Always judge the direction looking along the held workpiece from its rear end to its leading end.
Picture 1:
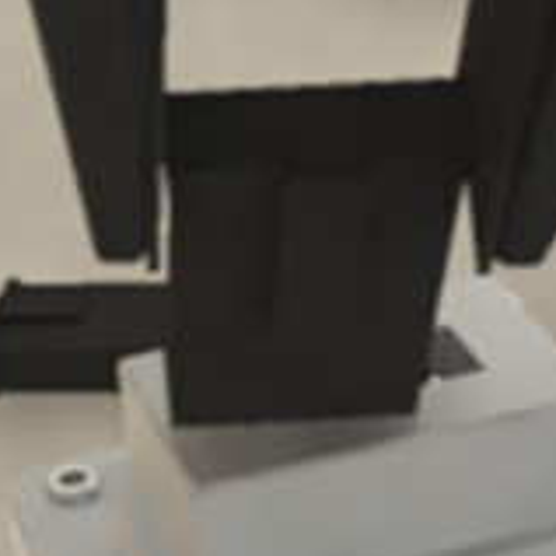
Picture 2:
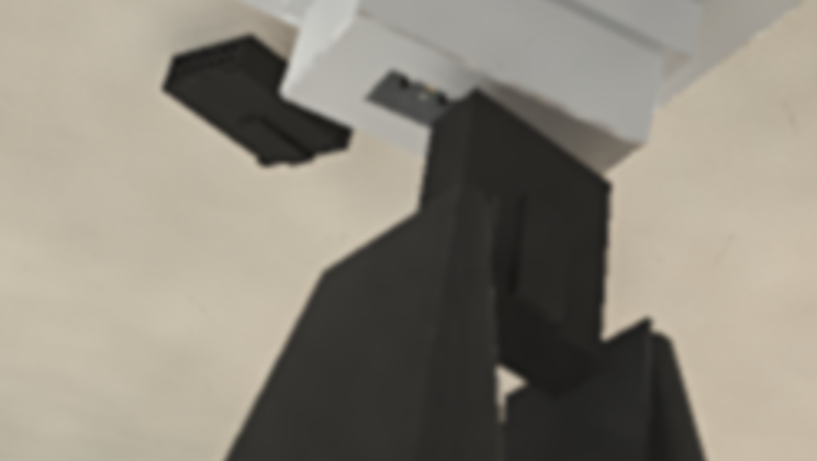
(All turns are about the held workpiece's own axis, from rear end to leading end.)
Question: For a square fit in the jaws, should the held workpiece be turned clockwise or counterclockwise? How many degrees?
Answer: clockwise, 5°
